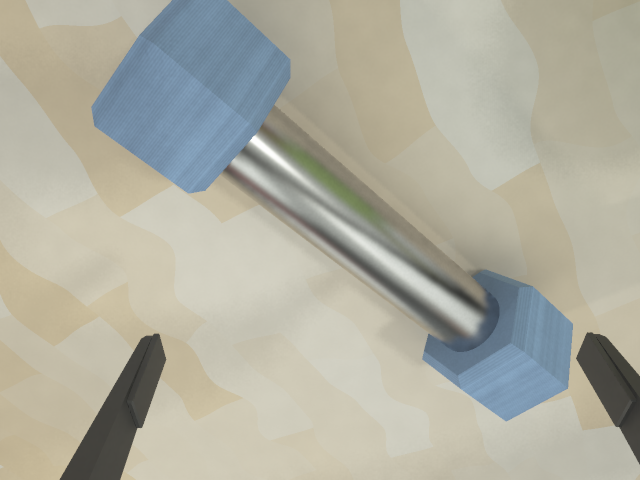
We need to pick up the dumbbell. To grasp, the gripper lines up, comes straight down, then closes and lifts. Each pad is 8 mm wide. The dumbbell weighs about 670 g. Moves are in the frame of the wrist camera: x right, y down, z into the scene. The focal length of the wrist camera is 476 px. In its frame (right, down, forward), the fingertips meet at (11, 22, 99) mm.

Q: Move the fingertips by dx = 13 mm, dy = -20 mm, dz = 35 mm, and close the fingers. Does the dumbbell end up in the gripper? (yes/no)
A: no

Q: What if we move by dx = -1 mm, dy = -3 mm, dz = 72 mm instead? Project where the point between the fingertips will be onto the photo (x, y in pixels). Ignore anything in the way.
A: (346, 292)

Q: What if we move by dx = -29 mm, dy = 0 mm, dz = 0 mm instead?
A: (232, 345)

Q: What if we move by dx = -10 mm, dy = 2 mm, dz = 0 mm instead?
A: (323, 354)

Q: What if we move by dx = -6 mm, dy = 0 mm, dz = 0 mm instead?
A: (341, 345)

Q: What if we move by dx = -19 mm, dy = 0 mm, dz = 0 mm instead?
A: (282, 345)

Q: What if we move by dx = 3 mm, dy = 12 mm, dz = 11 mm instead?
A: (377, 387)
